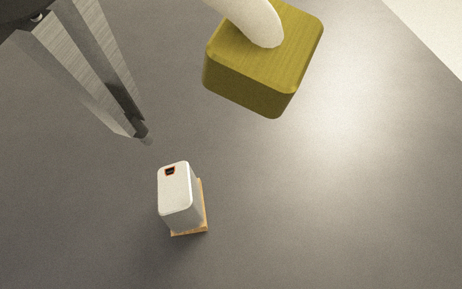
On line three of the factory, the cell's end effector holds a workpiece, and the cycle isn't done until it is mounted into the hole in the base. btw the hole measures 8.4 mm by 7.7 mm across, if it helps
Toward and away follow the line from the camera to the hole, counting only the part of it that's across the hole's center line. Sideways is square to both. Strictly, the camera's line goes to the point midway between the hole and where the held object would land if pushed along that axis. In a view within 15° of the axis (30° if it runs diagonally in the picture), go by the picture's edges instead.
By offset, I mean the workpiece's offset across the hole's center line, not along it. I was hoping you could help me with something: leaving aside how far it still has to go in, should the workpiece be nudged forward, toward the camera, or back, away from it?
back

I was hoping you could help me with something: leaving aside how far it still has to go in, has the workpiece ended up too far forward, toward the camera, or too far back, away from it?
forward

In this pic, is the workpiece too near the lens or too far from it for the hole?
Too near

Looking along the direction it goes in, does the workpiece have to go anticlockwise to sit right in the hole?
Yes

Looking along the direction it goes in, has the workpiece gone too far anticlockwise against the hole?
No

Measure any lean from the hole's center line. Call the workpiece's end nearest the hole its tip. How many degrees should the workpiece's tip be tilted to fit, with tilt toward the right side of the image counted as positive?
-9°
